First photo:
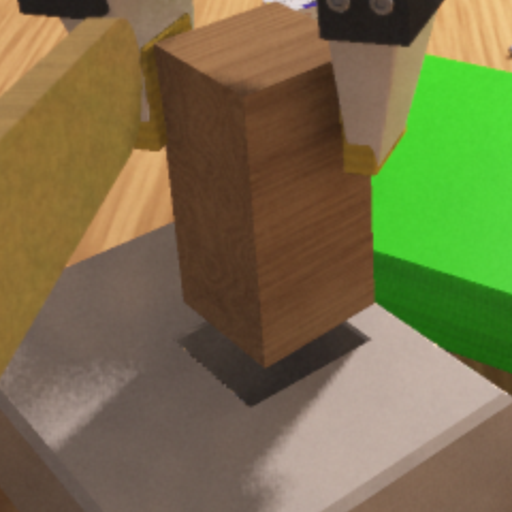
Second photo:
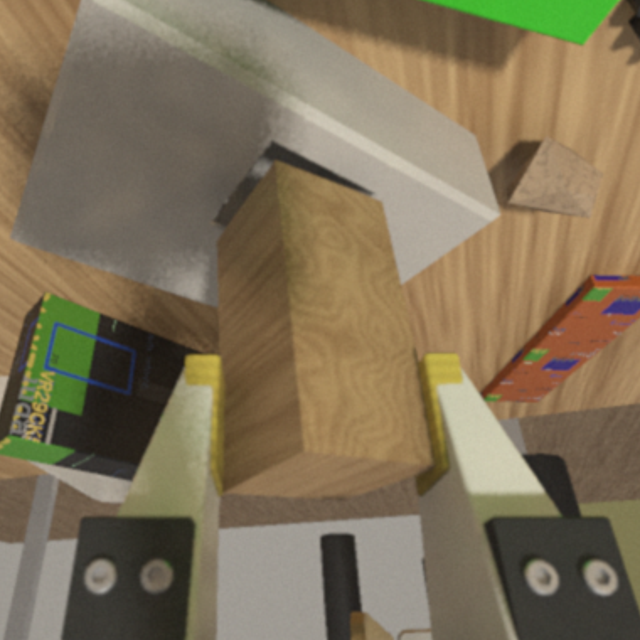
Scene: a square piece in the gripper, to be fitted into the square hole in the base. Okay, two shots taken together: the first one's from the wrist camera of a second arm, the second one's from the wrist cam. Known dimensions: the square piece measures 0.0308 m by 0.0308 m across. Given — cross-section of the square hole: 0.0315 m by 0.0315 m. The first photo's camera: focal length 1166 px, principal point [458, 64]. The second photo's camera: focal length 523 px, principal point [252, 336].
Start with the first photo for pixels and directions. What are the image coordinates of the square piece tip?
[279, 302]

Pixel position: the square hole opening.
[271, 338]

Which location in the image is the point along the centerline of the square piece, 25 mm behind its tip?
[272, 211]

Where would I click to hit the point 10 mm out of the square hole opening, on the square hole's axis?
[266, 302]

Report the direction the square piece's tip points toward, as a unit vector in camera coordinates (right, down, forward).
[-0.02, 0.89, 0.46]

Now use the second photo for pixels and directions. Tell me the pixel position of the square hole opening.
[290, 209]

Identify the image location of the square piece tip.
[296, 222]

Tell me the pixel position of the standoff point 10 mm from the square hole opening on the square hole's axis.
[291, 238]

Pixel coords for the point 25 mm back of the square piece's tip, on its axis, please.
[306, 304]

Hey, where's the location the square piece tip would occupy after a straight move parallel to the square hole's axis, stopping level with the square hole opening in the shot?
[295, 200]

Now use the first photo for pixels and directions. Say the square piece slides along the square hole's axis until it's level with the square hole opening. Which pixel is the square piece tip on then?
[282, 330]

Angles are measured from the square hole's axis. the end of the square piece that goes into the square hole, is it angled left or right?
left

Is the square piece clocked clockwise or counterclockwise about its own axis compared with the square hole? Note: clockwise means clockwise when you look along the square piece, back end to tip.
counterclockwise

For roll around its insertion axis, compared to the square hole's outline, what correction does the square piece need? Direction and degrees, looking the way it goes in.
Clockwise 3°

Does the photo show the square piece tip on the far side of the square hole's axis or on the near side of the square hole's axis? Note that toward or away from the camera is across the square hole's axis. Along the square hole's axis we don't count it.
far side

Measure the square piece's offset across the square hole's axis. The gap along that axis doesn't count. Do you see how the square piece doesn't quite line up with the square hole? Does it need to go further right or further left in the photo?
It needs to go further left.

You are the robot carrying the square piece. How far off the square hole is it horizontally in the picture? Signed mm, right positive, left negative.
+3 mm

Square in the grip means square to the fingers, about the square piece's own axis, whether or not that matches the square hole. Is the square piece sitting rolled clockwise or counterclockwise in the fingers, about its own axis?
clockwise

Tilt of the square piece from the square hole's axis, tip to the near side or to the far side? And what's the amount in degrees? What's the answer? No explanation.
3° to the far side

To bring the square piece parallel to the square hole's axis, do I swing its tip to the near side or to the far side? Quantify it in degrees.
3° to the near side
